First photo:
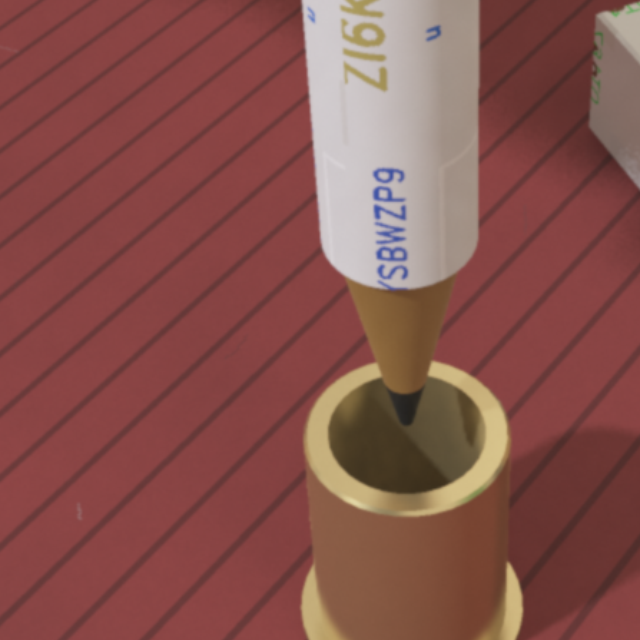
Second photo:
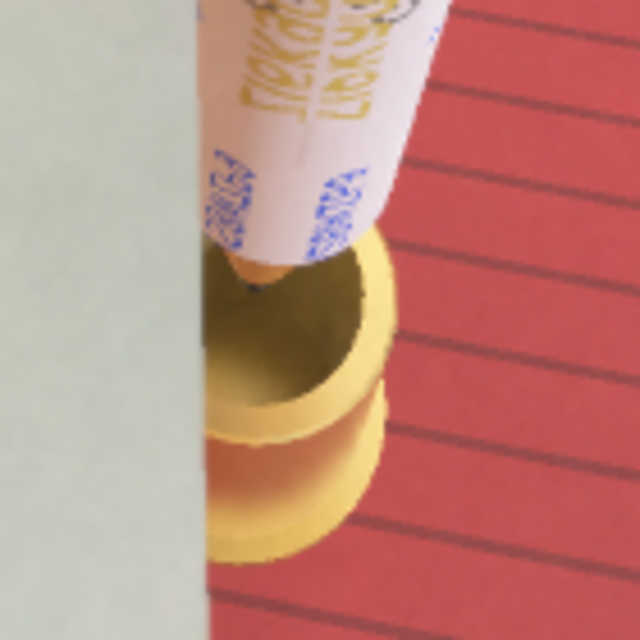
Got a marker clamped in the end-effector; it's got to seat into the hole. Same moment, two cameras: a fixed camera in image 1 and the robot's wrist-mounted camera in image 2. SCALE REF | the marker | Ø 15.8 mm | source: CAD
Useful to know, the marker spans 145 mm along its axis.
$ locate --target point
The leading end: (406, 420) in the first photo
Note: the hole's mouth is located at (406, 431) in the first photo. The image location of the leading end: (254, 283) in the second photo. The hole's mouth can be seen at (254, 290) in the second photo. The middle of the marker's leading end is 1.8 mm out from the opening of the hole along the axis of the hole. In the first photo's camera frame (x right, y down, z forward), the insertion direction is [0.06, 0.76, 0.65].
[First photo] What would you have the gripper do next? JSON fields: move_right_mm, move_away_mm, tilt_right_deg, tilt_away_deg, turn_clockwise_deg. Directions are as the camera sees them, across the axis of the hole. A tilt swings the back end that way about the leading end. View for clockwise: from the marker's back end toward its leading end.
{"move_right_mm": 0.0, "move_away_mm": -0.1, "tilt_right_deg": 0, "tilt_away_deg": 1, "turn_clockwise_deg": 0}
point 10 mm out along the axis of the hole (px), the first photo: (404, 370)
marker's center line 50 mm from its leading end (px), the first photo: (392, 66)
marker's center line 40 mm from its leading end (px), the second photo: (294, 85)
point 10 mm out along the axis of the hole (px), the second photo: (260, 248)
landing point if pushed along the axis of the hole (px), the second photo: (253, 290)
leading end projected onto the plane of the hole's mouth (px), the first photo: (406, 431)

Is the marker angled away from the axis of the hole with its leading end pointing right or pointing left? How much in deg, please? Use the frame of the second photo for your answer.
left, 0.9°

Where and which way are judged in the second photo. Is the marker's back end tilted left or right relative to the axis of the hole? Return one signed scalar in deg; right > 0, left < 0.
+0.9
